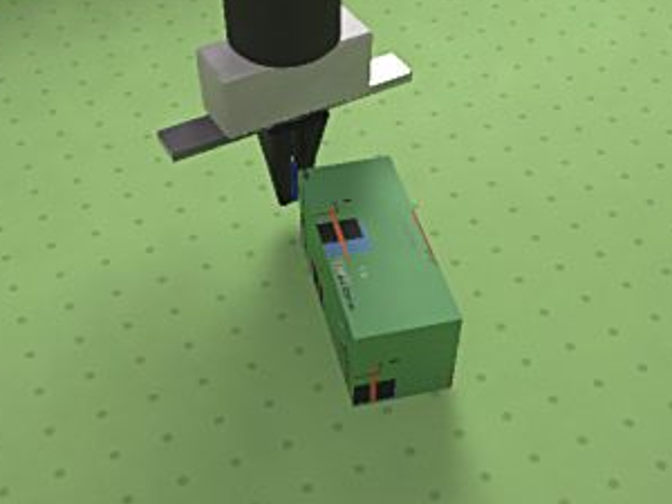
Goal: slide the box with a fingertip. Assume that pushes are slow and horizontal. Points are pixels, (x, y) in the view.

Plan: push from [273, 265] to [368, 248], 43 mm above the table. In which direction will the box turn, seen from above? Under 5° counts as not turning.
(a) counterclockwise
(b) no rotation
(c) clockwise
b
